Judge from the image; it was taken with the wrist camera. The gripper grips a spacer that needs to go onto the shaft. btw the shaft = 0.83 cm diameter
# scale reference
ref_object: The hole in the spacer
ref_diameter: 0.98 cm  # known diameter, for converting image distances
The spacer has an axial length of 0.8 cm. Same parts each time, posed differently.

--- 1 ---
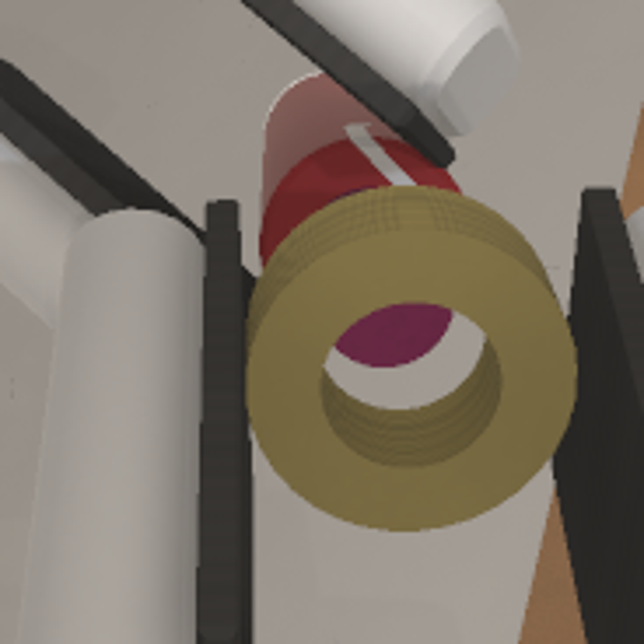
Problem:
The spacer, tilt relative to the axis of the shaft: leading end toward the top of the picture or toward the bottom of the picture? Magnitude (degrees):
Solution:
up, 11°
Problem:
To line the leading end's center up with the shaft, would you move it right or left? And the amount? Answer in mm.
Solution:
left, 0.8 mm
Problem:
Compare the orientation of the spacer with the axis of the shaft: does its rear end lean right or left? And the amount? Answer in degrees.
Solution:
0°
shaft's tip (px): [385, 299]

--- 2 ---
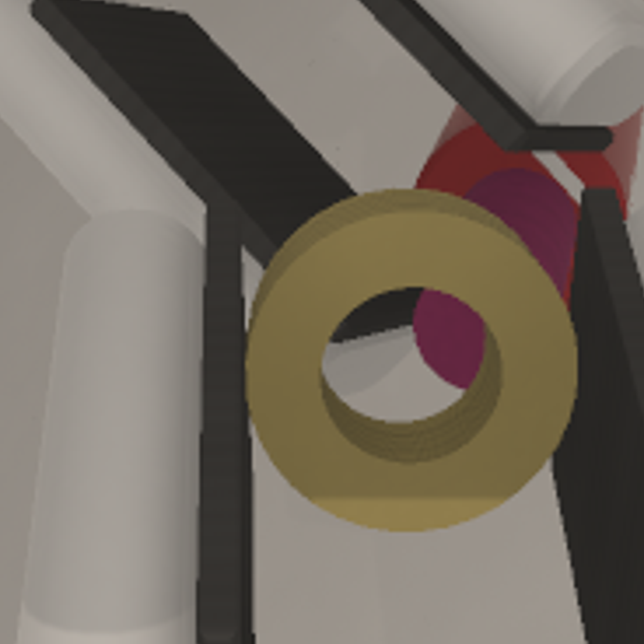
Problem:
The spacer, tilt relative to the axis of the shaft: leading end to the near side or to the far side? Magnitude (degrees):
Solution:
far side, 10°
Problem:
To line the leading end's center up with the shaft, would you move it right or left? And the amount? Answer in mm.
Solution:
right, 4.2 mm
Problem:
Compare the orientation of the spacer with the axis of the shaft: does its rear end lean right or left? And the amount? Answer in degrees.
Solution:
right, 10°
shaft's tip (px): [483, 328]

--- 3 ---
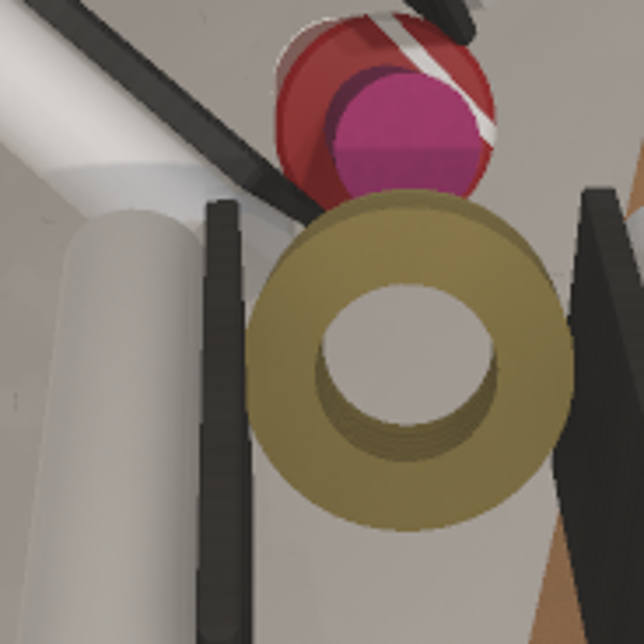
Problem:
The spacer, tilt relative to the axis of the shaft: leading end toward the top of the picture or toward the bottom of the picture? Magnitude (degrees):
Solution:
up, 2°
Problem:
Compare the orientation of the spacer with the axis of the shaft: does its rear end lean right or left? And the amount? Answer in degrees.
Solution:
left, 5°
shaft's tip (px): [407, 147]

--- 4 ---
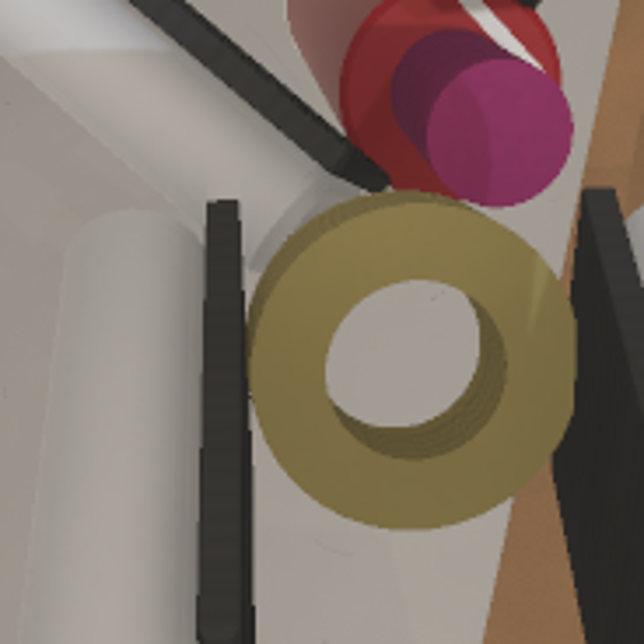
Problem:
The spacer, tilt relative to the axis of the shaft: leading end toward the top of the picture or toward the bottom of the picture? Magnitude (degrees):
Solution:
down, 4°
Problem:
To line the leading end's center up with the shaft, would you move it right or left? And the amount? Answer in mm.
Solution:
right, 5.7 mm
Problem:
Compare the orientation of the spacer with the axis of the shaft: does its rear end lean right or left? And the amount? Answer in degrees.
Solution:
right, 2°
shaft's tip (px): [500, 134]

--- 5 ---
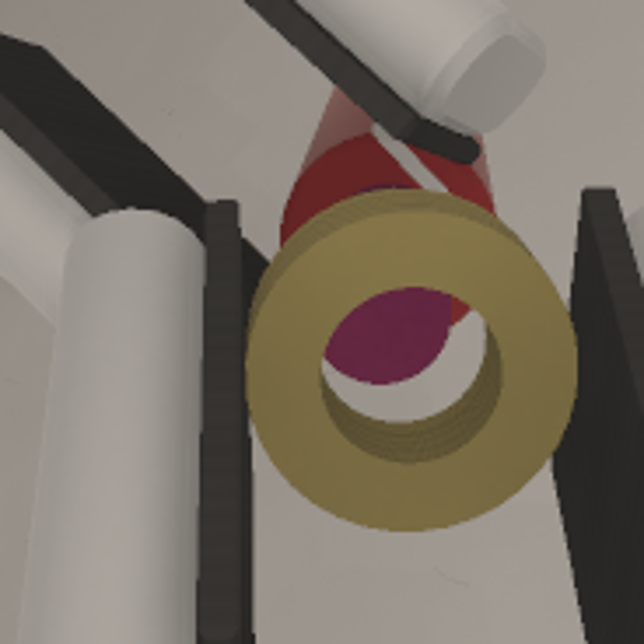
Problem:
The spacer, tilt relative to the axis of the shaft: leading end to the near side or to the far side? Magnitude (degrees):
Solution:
far side, 1°
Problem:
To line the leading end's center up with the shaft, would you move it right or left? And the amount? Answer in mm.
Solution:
left, 1.3 mm
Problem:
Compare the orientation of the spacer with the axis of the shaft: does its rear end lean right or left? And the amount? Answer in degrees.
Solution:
right, 5°
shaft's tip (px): [380, 316]

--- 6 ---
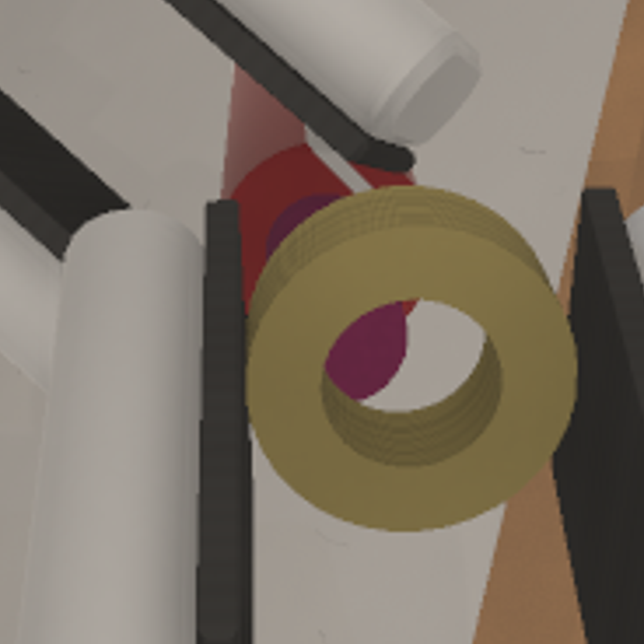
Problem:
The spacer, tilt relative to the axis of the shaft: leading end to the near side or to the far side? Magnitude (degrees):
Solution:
near side, 4°
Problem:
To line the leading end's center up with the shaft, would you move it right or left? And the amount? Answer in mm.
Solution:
left, 3.7 mm
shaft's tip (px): [336, 338]

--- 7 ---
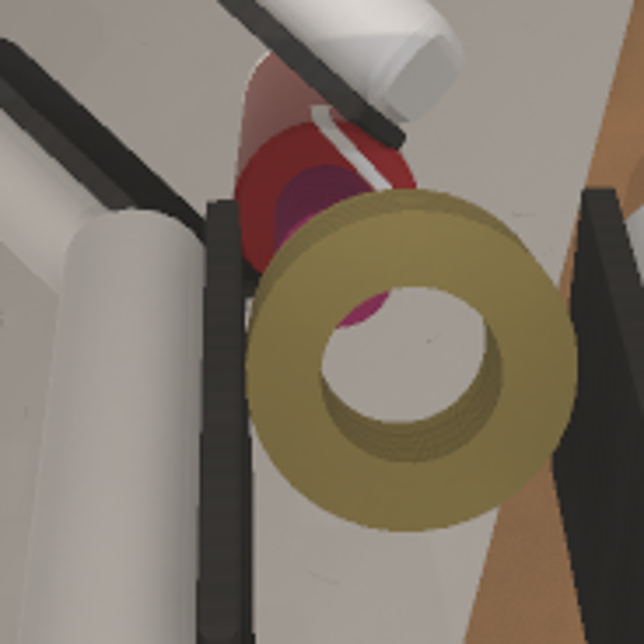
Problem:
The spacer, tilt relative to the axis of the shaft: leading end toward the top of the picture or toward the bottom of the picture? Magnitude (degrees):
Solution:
0°
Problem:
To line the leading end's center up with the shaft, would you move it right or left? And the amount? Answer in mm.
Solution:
left, 3.1 mm
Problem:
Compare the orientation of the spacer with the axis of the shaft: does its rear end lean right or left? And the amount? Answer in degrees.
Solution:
0°
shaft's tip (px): [335, 269]

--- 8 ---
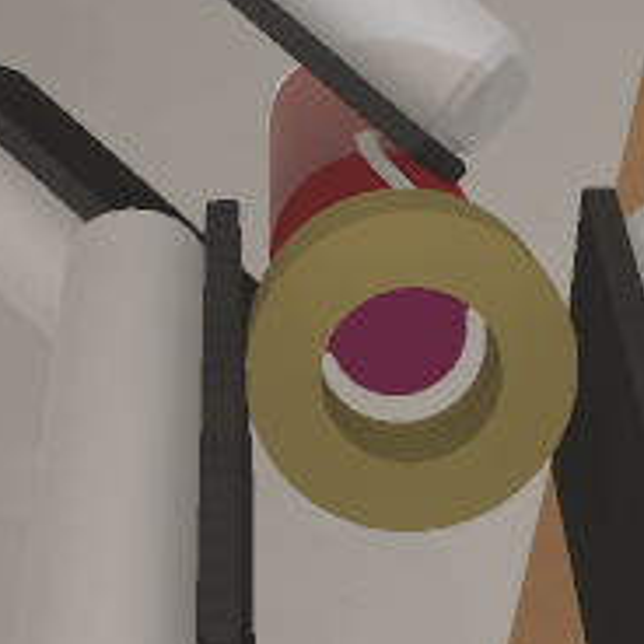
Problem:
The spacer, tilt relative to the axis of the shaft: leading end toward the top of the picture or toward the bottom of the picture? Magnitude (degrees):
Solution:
0°
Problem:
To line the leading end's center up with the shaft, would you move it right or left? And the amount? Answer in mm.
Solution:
0.0 mm
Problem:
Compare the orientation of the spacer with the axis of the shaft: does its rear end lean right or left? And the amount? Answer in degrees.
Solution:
0°
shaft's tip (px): [397, 329]
